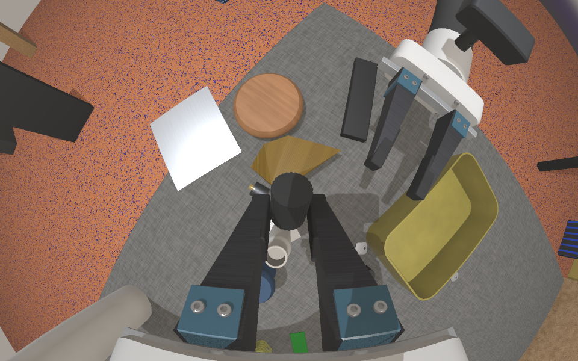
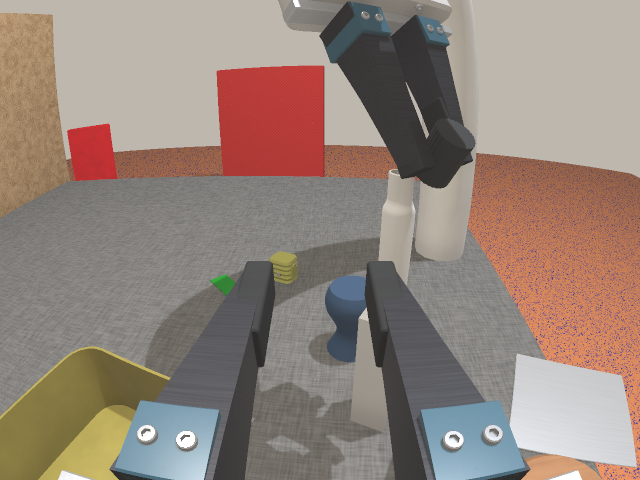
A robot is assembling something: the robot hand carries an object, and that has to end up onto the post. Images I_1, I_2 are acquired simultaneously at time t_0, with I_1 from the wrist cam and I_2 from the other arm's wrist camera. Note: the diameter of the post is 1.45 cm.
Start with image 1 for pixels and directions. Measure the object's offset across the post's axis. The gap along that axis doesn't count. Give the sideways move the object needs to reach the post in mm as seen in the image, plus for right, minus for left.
-7.6 mm
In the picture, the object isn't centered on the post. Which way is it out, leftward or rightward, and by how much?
Rightward, 7.6 mm
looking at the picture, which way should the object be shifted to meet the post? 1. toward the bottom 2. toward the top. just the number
1
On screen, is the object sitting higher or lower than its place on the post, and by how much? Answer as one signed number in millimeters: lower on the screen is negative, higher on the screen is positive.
+26.9 mm
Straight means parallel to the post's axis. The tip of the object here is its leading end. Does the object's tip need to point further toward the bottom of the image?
No
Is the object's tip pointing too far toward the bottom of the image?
Yes
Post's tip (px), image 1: (275, 257)
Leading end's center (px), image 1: (288, 214)
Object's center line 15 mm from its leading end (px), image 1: (290, 201)
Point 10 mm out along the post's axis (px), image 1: (274, 262)
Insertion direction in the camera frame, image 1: [0.00, 0.05, 1.00]
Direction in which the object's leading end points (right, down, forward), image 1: [-0.08, 0.58, 0.81]
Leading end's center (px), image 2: (430, 172)
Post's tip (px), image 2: (401, 172)
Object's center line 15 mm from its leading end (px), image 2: (444, 150)
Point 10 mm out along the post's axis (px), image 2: (403, 154)
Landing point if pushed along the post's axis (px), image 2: (429, 187)
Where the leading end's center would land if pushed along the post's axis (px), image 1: (288, 213)
